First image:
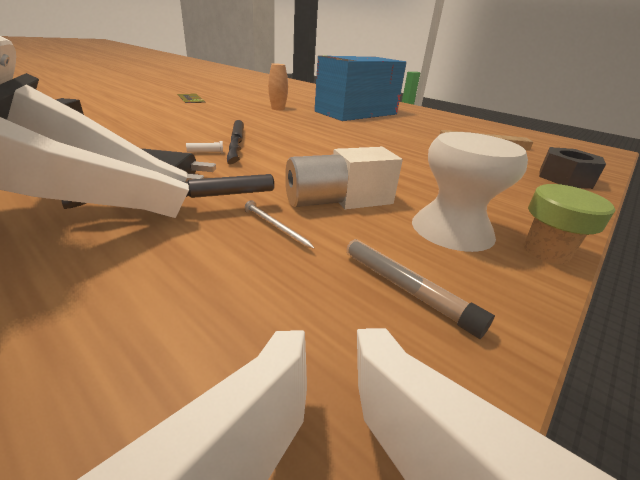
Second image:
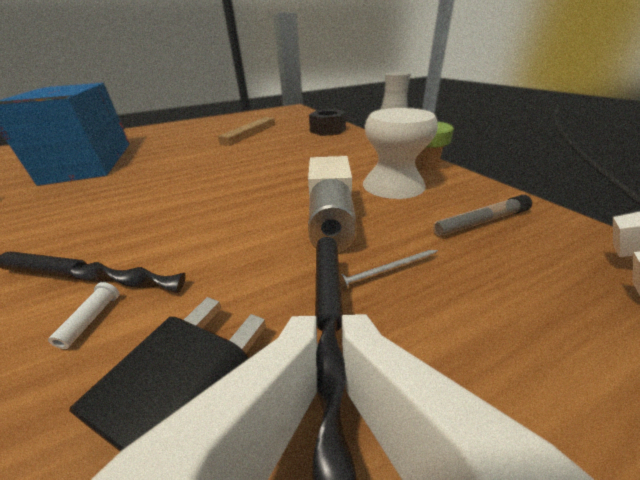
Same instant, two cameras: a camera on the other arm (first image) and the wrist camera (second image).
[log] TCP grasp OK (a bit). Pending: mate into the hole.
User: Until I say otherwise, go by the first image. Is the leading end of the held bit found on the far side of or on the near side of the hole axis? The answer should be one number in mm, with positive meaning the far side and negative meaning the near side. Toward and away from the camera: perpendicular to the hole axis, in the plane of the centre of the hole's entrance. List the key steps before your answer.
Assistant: The first image: leading end at [272, 182], hole at [290, 178]
The second image: leading end at [326, 244], hole at [331, 228]
Let g be the gap along the axis, d the offset away from the first image's camera, and s the offset downward in the first image
s ≈ 1.3 mm
In the first image it looks 10.5 mm out along the axis: 0.96 g + 0.27 d = 10.5
In the second image it looks -2.6 mm across the axis (right is positive): -0.93 d + 0.37 s = -2.6
Solving: g = 10.0 mm, d = 3.3 mm
Final answer: +3.3
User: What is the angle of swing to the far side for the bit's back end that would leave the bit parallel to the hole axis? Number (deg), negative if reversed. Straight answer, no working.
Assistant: 0
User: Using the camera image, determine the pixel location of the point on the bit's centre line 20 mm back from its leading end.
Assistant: [238, 185]
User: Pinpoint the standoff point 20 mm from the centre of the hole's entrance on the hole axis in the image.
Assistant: [256, 181]
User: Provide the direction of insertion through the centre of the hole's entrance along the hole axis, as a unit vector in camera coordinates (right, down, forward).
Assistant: [0.93, -0.13, 0.33]
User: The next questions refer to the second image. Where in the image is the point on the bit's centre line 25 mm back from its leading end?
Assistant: [327, 281]
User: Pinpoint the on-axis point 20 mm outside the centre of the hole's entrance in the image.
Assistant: [332, 253]
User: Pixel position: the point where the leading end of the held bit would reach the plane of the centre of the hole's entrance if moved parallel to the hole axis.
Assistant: [326, 232]
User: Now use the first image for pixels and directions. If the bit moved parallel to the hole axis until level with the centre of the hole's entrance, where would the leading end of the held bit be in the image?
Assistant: [289, 181]
